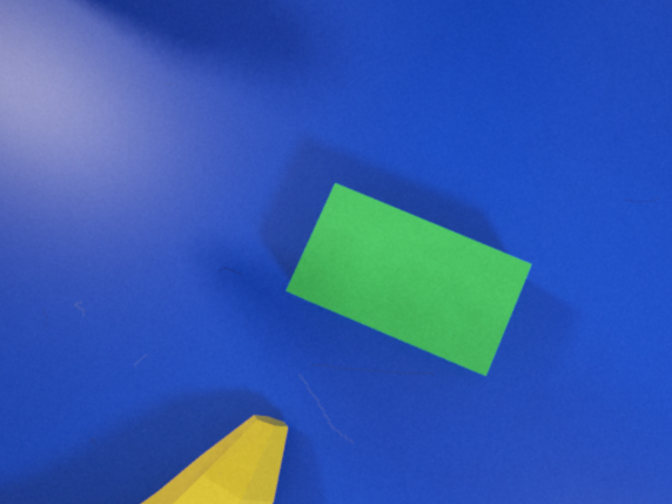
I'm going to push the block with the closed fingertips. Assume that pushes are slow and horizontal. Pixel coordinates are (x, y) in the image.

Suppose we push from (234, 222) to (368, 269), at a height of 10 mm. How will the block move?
It slides along with almost no turn.
